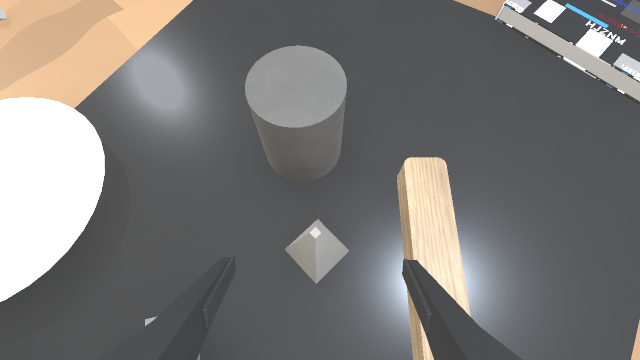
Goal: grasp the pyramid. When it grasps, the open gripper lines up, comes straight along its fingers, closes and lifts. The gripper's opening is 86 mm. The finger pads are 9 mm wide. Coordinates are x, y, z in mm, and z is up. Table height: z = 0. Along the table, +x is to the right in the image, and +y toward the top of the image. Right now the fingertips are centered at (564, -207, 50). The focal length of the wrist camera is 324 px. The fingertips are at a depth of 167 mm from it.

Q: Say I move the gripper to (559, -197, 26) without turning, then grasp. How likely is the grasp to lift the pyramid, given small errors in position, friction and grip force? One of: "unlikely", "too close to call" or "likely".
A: unlikely

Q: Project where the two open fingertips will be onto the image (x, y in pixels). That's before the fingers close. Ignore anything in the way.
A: (239, 252) and (383, 255)

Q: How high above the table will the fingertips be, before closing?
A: 26 mm
